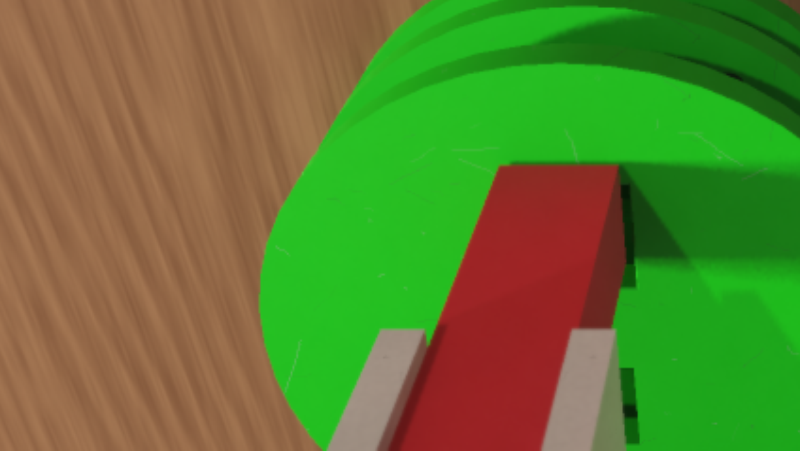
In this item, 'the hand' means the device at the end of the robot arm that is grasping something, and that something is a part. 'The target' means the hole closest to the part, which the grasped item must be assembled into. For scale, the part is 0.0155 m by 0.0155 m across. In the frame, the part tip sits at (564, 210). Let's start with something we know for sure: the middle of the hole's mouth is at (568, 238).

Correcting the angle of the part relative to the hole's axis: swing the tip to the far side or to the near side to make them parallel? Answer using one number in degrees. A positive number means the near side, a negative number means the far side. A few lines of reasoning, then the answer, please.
If it were straight, the part would be seen about 38° from end-on
It's seen about 38° from end-on
Its tail end leans 38 - 38 = 0°
Answer: 0
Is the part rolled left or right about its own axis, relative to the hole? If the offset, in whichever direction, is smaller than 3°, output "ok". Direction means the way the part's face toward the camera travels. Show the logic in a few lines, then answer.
Across its tip, its midline runs from (512, 210) to (617, 210)
Matched to the hole, that would run from (512, 210) to (617, 210)
So it's rolled about 0°
Answer: ok
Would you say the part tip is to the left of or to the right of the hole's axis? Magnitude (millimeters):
1.4 mm left
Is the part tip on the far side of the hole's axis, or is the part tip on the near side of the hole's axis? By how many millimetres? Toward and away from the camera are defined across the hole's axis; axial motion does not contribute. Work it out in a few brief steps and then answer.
Tip at (564, 210), hole at (568, 238)
Gap along the axis ≈ 0.2 mm
Pushed straight in, it lands at (565, 209)
Its miss has a component of 27.0 px to the near side
Scale that way ≈ 6.02 px/mm
Offset = 27.0 / 6.02 = 4.5 mm
Answer: 4.5 mm to the near side
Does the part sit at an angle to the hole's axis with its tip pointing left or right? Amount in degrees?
0°
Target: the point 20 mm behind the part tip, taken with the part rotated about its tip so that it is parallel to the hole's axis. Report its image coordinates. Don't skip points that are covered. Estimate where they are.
(534, 313)
